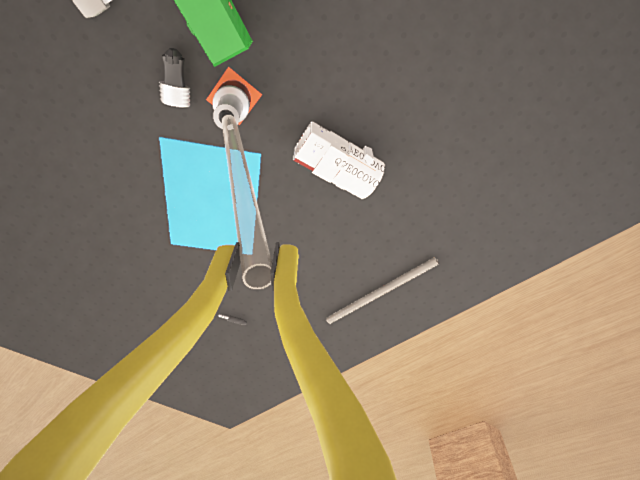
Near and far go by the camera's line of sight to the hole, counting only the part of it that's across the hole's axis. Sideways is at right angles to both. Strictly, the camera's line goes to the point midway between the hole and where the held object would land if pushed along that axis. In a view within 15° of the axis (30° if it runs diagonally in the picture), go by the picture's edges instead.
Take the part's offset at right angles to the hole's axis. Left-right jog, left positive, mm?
2.7 mm

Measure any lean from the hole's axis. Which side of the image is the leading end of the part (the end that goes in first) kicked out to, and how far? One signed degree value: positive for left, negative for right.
8°
